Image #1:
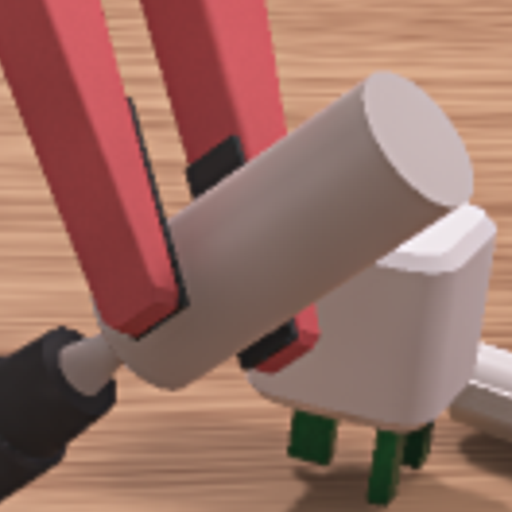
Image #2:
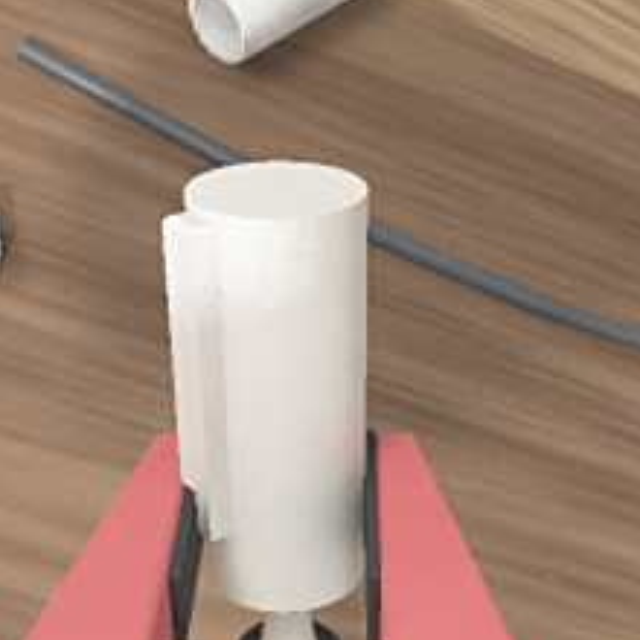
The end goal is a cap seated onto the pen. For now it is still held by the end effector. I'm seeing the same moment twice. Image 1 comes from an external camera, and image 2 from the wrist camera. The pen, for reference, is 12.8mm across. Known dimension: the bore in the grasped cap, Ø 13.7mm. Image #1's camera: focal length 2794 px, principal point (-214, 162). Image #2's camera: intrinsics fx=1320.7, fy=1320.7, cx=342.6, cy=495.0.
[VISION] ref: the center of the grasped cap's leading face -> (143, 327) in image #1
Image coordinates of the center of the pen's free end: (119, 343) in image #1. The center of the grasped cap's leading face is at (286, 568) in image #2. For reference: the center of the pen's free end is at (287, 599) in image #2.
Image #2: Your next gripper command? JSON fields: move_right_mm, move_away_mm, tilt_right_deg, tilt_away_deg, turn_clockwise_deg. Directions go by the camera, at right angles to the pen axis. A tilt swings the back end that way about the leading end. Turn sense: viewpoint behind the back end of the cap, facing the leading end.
{"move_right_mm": 0.0, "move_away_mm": 0.0, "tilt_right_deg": 0, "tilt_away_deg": 0, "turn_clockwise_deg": 0}
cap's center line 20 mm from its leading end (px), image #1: (271, 239)
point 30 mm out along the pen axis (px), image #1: (312, 211)
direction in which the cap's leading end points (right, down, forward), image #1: [-0.61, 0.51, 0.60]
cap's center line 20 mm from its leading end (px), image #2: (281, 399)
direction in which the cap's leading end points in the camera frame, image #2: [0.00, 0.86, 0.51]
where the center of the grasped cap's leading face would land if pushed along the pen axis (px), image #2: (287, 599)
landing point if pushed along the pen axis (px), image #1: (119, 343)
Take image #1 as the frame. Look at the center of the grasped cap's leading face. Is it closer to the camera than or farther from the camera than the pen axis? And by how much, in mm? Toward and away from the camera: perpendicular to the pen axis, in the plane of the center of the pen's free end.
0.0 mm
